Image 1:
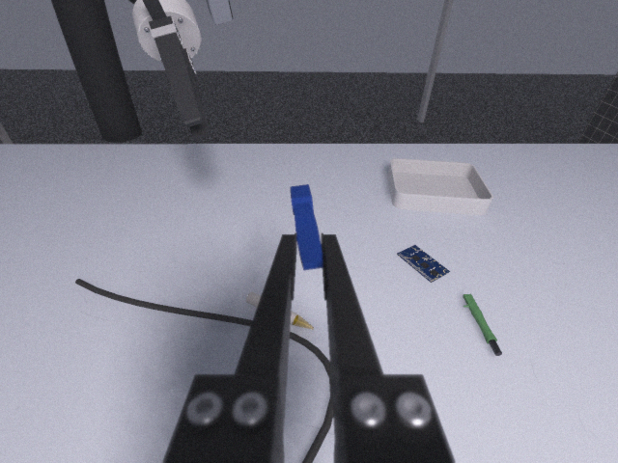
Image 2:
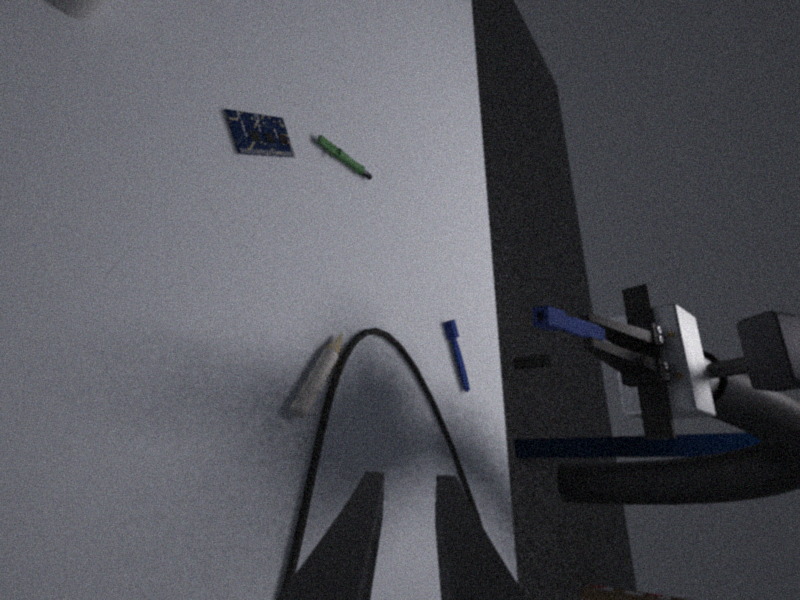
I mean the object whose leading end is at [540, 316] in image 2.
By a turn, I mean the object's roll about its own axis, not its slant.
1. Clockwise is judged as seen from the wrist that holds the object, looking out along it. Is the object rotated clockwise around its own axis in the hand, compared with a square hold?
No
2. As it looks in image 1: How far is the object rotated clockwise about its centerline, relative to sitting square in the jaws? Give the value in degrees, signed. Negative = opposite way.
-6
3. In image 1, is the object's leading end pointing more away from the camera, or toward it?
Away
